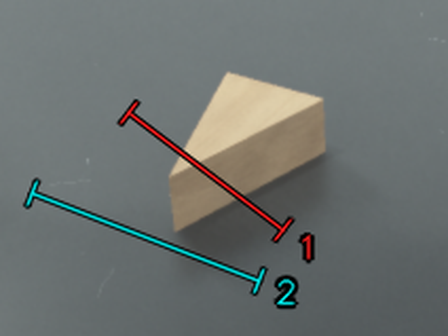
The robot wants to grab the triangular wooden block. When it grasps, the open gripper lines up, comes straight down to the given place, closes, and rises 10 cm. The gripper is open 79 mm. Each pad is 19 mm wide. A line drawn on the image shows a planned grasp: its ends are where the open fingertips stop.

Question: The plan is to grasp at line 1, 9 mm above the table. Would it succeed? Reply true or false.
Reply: true
